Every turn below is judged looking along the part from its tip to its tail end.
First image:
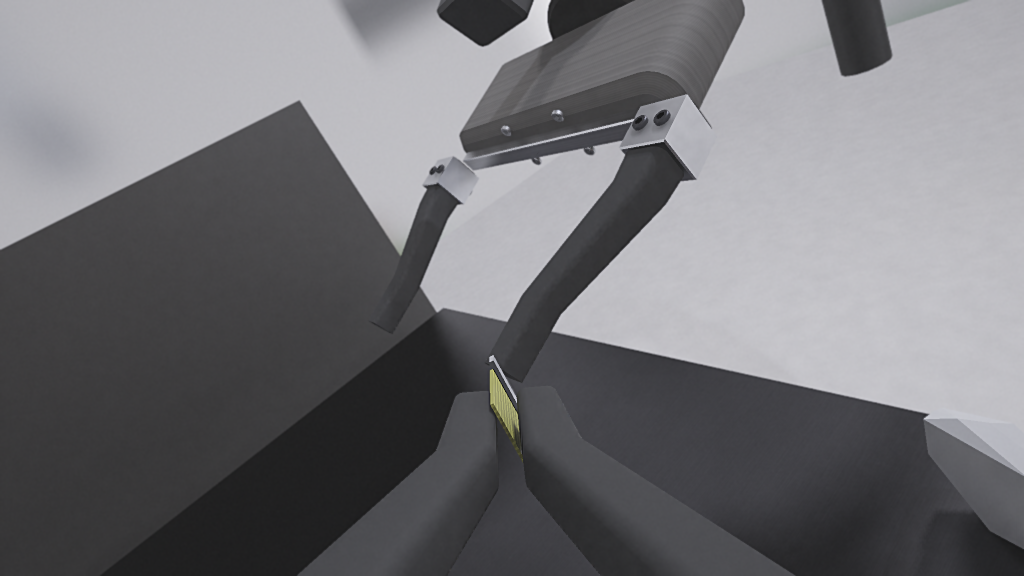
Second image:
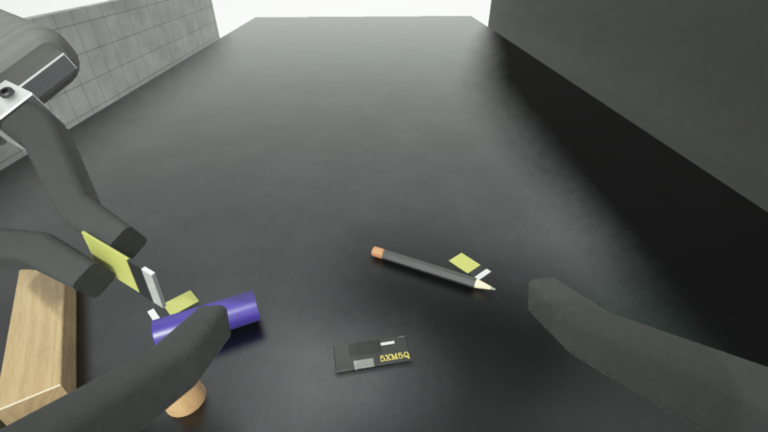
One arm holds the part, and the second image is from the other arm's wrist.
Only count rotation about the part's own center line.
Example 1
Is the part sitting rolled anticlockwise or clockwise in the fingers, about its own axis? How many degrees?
23 deg clockwise
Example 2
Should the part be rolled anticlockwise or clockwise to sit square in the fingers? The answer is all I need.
anticlockwise
